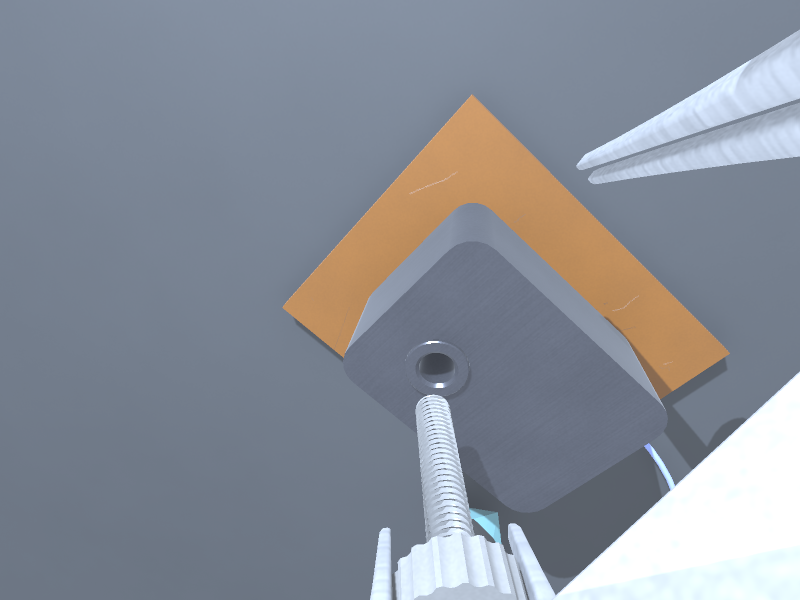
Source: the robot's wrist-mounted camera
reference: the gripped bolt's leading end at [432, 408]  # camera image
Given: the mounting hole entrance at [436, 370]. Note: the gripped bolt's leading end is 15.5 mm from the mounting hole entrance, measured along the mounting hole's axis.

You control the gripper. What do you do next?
Tilt the gripped bolt's back end 8 degrees left and 4 degrees to the far side, pivoting on its leading end. Shift the gripped bolt 3.0 mm to the near side. Then push it straight in.

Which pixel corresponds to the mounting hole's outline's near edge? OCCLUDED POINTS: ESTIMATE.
[438, 354]

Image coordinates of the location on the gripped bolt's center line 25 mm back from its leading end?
[440, 467]

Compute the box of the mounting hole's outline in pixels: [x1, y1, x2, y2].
[418, 354, 455, 385]

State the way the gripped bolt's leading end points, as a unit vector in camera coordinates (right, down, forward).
[-0.01, -0.37, 0.93]

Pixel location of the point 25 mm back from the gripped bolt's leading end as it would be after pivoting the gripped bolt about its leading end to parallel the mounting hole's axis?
[425, 471]

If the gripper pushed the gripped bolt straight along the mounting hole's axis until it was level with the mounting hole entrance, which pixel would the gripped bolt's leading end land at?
[436, 378]
